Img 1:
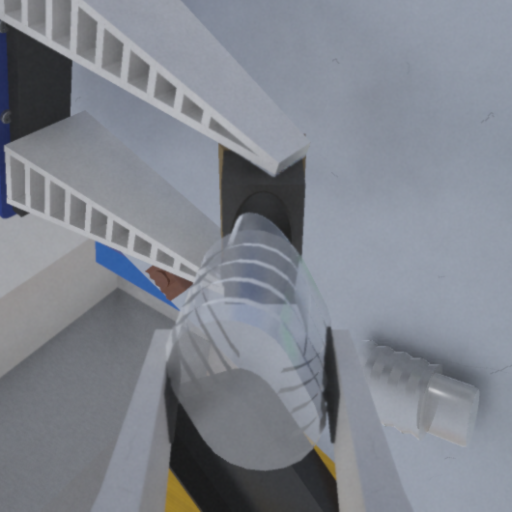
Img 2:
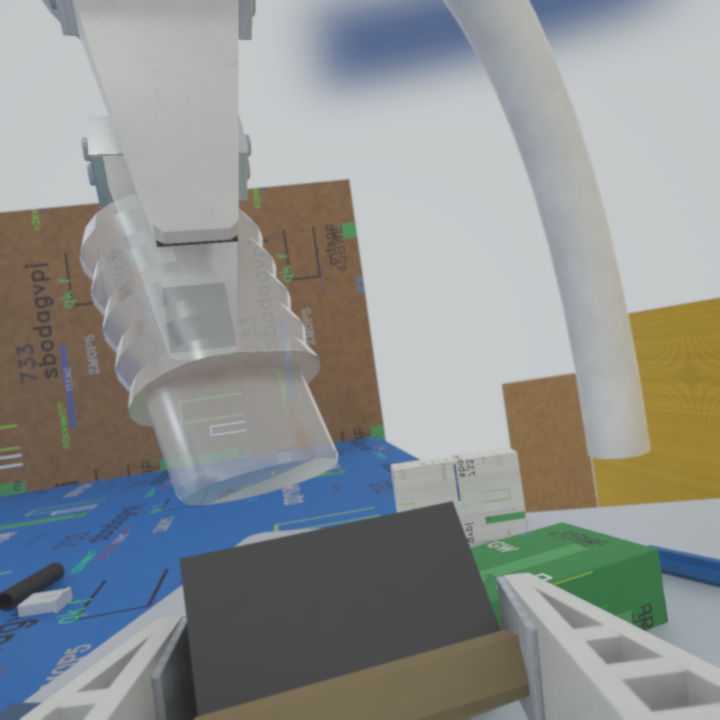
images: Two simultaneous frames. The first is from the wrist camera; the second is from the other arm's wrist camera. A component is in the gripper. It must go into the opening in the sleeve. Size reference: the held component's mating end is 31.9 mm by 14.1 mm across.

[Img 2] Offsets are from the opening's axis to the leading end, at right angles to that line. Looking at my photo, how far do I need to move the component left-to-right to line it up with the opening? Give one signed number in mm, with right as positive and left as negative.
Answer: +5.0 mm
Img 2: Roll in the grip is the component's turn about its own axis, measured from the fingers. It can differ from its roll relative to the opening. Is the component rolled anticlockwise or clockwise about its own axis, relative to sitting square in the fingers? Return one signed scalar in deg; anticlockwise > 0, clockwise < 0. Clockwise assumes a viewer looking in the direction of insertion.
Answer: +27
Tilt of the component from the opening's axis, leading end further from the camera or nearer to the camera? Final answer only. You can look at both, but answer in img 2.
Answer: Further
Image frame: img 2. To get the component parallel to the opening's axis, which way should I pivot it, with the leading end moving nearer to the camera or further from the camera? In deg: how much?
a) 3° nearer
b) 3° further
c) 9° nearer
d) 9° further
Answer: c
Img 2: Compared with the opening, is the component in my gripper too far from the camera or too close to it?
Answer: It's too far from the camera.
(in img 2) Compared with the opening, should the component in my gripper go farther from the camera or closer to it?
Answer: It should go closer to the camera.
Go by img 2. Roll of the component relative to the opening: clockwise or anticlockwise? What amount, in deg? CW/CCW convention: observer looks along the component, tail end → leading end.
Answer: Anticlockwise, 27°
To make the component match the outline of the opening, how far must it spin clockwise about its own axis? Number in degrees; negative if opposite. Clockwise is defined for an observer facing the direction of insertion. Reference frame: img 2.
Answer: +27
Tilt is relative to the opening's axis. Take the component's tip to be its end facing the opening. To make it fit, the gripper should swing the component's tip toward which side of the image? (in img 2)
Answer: Left
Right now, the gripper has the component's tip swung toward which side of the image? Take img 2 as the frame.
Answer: Right
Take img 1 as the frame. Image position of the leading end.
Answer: (273, 266)
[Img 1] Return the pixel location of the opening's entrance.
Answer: (262, 248)
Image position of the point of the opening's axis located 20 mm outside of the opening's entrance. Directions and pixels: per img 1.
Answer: (263, 296)
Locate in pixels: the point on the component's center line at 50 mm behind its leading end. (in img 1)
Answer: (245, 391)
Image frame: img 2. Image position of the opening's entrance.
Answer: (316, 553)
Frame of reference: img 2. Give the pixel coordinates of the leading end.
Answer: (267, 480)
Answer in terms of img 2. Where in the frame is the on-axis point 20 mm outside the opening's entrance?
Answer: (289, 438)
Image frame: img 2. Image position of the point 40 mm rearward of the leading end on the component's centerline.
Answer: (191, 287)
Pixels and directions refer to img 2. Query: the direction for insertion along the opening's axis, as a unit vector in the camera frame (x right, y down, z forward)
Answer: [0.27, 0.81, -0.53]
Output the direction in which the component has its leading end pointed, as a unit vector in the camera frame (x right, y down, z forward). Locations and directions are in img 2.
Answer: [0.41, 0.84, -0.36]
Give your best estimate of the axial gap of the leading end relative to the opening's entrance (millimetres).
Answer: 14.2 mm
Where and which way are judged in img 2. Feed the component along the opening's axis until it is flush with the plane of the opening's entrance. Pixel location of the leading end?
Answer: (285, 564)
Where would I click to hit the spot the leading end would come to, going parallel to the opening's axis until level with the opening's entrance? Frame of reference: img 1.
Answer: (272, 233)
